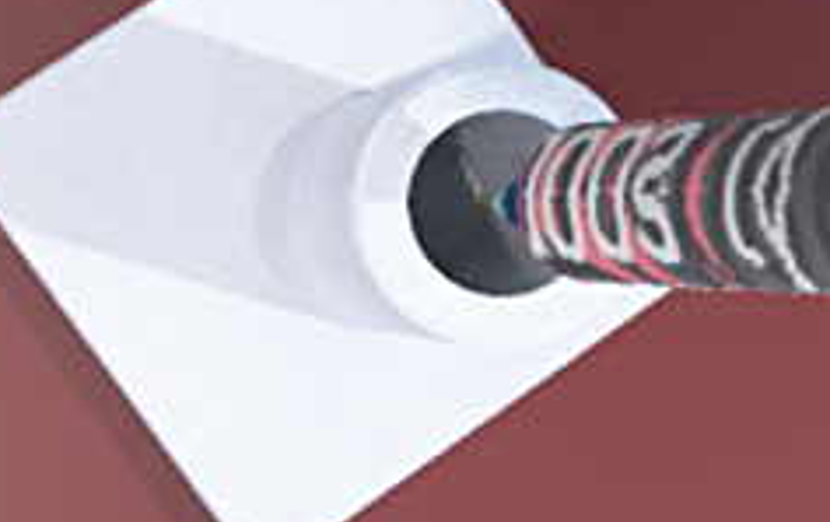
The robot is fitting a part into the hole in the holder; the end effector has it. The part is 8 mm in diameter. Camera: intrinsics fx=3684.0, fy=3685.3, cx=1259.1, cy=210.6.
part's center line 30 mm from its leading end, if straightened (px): (615, 194)
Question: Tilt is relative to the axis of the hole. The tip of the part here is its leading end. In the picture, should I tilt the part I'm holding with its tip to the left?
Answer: No
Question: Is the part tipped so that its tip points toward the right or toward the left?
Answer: Its tip points toward the left.
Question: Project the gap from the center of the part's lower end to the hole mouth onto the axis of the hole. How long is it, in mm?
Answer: Hard to tell when looking along the axis: roughly 0 to 4 mm. A side view would settle it.
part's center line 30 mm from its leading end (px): (733, 202)
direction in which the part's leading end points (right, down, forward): [-0.53, 0.00, 0.85]
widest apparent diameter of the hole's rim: 190 px
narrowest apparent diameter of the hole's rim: 188 px
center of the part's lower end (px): (501, 203)
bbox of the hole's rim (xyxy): [407, 109, 597, 298]
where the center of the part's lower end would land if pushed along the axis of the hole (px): (500, 203)
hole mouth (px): (503, 203)
